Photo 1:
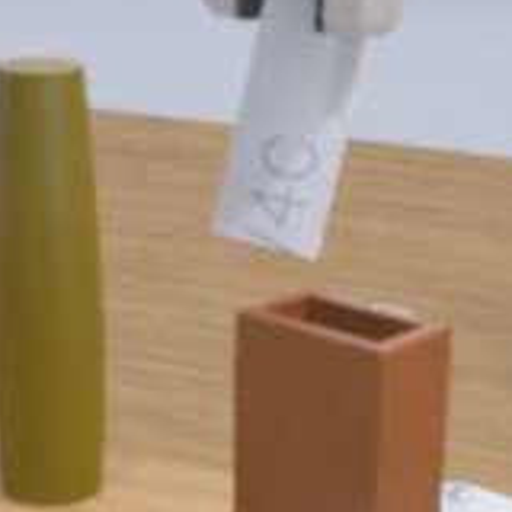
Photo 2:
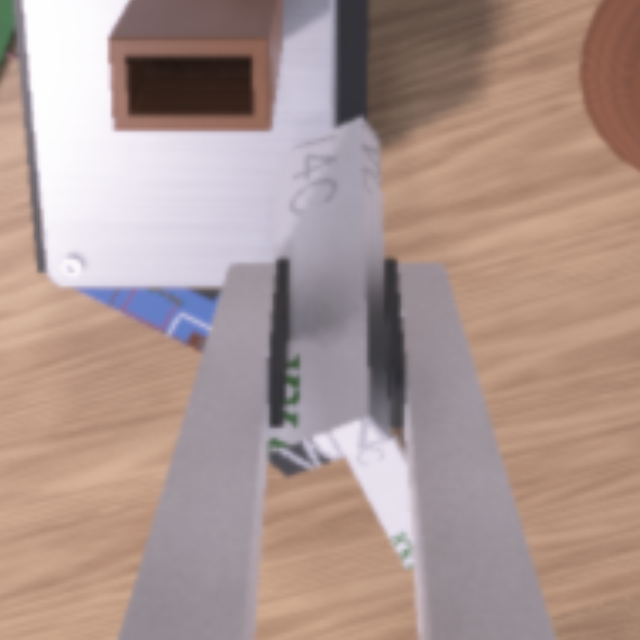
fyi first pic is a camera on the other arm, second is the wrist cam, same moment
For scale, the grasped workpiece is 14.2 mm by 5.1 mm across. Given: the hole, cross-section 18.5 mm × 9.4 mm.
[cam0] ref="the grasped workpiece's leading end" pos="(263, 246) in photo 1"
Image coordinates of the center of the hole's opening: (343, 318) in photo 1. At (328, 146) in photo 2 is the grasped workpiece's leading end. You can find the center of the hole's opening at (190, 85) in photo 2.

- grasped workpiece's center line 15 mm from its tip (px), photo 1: (290, 137)
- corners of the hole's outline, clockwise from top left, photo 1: (263, 310), (309, 294), (424, 325), (379, 343)
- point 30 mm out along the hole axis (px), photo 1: (351, 79)
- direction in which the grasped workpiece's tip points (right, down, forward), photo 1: [-0.24, 0.96, 0.12]
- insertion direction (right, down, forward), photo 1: [-0.04, 0.92, 0.39]
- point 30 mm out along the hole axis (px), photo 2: (164, 164)
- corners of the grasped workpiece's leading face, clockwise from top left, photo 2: (277, 154), (361, 115), (379, 138), (296, 176)
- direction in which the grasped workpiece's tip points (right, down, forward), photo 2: [0.00, -0.64, 0.77]
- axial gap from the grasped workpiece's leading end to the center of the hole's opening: 3.6 mm
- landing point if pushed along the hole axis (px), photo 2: (328, 137)
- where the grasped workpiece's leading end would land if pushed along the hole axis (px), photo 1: (263, 272)
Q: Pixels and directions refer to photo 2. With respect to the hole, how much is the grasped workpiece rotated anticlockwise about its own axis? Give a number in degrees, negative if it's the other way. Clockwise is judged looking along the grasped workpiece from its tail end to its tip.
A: 31
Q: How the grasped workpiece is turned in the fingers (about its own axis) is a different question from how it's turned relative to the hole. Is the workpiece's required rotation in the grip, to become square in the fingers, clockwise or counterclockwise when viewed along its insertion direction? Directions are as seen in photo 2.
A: Clockwise
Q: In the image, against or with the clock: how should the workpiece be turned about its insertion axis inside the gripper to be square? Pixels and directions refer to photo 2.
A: with the clock
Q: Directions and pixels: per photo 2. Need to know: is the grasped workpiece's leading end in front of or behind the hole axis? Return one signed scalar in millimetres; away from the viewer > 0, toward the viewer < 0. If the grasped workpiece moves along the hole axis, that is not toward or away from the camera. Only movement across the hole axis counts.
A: 4.6
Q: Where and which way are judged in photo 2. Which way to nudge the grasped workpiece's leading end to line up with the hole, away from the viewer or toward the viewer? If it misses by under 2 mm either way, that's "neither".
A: toward
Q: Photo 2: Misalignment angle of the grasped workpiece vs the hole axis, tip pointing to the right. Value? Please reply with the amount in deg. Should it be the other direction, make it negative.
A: -3
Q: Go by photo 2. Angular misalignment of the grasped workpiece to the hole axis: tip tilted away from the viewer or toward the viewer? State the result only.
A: toward
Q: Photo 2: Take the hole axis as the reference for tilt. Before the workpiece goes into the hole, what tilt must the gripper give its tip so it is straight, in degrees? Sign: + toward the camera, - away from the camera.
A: -19°
